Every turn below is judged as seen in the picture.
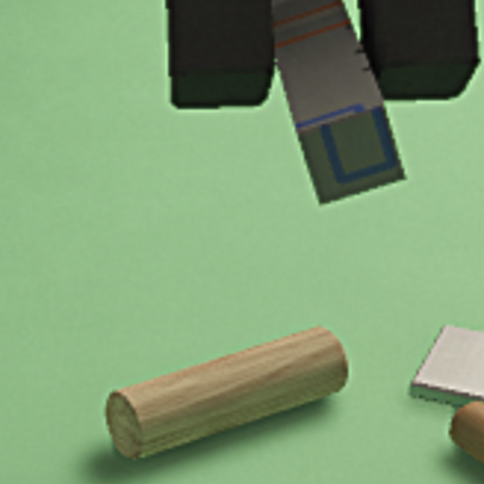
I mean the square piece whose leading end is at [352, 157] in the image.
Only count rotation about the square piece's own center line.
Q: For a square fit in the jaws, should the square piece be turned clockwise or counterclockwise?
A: clockwise
